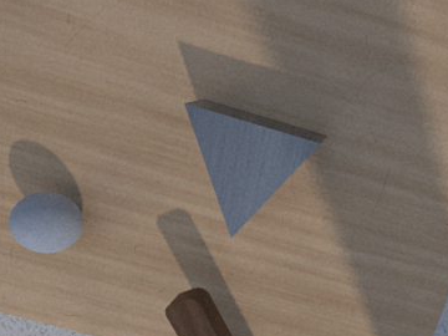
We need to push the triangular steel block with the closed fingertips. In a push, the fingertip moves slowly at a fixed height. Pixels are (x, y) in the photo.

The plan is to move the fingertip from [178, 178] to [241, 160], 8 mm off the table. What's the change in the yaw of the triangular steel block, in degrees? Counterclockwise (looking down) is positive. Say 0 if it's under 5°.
0

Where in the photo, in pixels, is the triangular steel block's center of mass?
[252, 159]
